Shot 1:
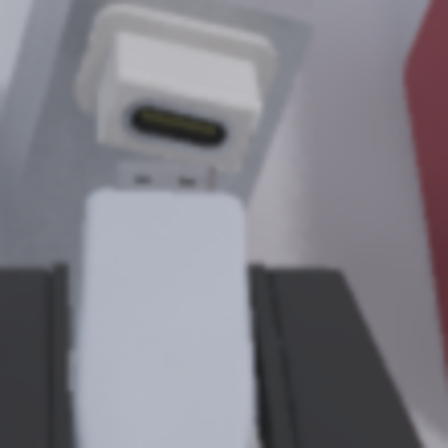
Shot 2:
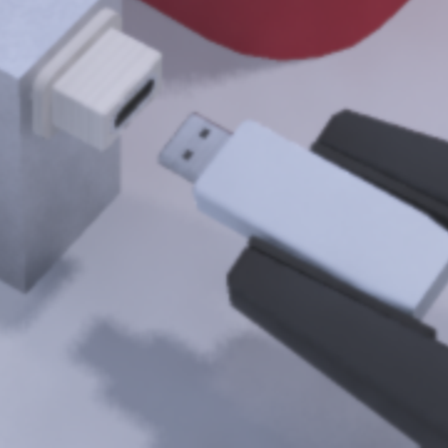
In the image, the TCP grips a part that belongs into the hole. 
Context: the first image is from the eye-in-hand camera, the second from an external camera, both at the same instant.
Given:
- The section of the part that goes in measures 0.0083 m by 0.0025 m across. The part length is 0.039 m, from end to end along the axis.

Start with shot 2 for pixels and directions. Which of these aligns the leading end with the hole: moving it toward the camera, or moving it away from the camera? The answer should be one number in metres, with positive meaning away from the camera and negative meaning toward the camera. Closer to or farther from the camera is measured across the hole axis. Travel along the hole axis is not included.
+0.0009
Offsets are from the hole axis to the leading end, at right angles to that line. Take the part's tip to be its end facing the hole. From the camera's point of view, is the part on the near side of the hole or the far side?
The near side.
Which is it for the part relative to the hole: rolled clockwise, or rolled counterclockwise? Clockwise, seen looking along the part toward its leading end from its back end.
Counterclockwise
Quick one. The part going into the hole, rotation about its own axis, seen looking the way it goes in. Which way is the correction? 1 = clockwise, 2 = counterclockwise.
1
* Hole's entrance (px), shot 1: (179, 127)
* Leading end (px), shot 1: (163, 172)
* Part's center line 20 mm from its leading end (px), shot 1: (163, 317)
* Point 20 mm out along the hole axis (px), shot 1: (188, 264)
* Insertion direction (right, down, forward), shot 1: [0.03, -0.60, 0.80]
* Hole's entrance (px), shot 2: (133, 103)
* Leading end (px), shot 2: (176, 137)
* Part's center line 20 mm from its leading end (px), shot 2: (308, 211)
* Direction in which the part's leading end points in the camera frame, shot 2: [-0.80, -0.40, 0.44]
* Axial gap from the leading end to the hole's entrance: 0.0075 m
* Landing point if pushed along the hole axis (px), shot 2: (126, 111)
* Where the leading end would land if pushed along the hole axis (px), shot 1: (161, 124)
